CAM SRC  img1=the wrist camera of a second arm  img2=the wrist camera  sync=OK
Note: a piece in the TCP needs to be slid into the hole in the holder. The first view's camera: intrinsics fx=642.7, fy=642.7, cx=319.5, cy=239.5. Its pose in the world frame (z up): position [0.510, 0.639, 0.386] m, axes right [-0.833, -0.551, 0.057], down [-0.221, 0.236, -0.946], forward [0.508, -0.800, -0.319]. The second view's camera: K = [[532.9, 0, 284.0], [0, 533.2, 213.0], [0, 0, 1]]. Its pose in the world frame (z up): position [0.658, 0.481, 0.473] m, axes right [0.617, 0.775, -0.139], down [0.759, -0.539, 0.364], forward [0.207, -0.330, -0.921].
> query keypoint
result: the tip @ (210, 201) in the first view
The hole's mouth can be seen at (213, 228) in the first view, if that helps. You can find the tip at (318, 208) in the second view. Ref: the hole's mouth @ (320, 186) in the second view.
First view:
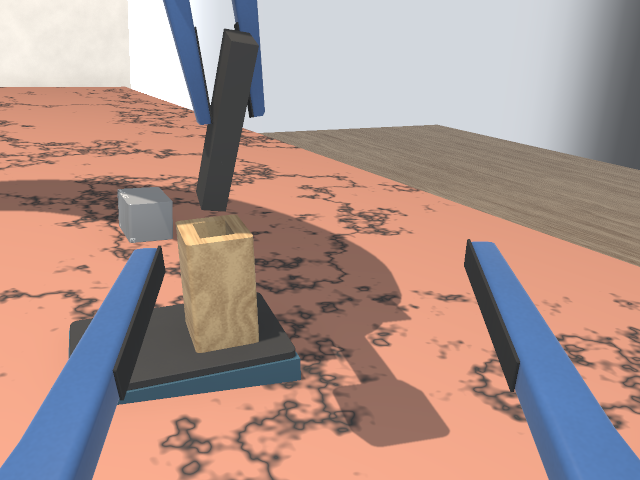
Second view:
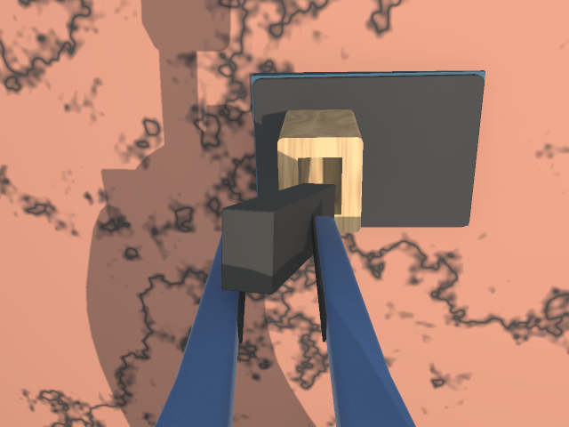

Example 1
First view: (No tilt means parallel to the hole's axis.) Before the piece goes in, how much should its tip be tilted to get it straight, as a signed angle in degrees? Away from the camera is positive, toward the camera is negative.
-12°
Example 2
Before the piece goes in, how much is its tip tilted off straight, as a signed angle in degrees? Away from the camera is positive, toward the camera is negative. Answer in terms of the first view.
+12°
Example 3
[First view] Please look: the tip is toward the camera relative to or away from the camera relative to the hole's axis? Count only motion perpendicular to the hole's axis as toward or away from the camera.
away
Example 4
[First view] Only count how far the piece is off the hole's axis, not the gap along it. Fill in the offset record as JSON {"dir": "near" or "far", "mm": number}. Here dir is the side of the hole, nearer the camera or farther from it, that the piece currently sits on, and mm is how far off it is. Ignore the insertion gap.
{"dir": "far", "mm": 3.9}
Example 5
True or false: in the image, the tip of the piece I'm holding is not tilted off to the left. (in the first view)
False
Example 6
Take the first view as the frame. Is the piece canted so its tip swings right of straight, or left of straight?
Left
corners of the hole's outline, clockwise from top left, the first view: (192, 223), (225, 219), (234, 233), (199, 238)
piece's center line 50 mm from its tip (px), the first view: (230, 95)
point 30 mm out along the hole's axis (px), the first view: (207, 163)
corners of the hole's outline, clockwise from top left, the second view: (297, 157), (342, 157), (341, 214), (298, 214)
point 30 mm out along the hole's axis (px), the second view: (320, 218)
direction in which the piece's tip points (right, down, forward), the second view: [0.25, -0.12, 0.96]
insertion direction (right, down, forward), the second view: [0.06, -0.36, 0.93]
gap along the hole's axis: 11.5 mm
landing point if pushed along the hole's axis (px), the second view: (318, 197)
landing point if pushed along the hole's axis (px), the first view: (212, 226)
